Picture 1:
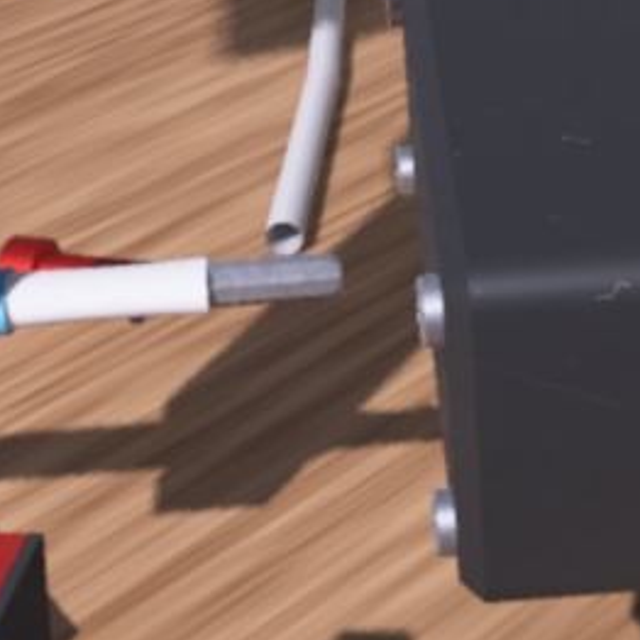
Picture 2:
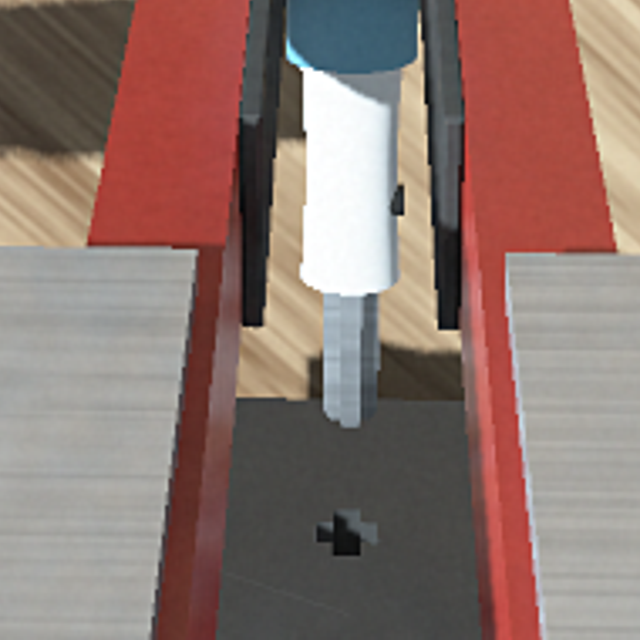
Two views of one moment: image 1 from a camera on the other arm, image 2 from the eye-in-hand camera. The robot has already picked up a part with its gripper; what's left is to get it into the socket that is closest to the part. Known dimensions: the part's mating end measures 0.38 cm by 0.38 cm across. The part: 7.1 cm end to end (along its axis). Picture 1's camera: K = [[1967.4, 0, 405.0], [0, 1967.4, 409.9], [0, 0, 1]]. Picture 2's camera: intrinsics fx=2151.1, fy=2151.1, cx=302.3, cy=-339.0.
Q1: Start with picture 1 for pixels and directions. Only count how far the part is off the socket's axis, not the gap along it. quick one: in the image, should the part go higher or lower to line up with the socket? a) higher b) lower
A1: a
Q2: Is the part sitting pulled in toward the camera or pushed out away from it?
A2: Pushed out away from the camera, 1.6 mm.
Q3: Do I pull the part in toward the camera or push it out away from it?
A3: Pull it in toward the camera, 1.6 mm.
